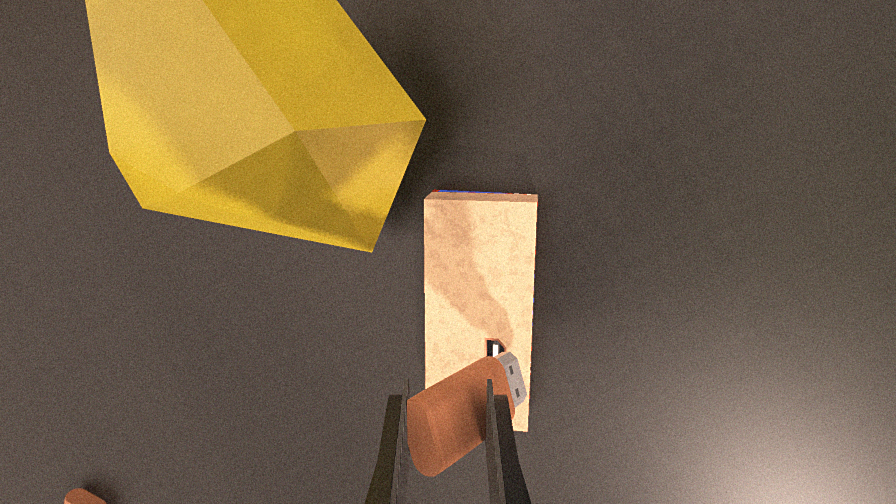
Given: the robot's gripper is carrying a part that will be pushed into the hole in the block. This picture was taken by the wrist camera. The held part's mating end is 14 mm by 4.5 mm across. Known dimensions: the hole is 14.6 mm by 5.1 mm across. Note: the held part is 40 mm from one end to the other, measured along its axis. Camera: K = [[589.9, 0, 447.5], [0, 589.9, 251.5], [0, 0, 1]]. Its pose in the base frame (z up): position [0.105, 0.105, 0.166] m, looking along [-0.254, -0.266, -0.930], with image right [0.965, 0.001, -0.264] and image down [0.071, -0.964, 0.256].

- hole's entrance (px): [495, 363]
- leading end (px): [515, 376]
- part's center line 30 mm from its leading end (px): [446, 421]
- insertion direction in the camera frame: [0.16, -0.26, 0.95]

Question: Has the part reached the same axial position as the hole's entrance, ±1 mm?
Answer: no
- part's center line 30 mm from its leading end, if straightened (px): [509, 439]
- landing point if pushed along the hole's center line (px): [517, 359]
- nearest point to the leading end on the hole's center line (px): [491, 381]

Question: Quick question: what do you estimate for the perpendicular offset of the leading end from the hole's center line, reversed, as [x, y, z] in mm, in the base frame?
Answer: [-6.4, -2.0, 0.7]

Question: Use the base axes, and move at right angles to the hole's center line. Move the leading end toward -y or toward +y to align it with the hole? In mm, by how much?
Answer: -y, 2.0 mm

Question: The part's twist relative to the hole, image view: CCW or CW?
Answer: CCW

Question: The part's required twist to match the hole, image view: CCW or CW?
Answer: CW

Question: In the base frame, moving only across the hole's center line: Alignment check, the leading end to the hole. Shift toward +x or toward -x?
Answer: -x

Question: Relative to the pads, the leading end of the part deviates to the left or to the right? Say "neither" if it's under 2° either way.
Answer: right

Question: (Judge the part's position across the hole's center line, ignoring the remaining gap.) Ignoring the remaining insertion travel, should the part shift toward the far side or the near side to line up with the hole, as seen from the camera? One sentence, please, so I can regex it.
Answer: It should shift toward the far side.
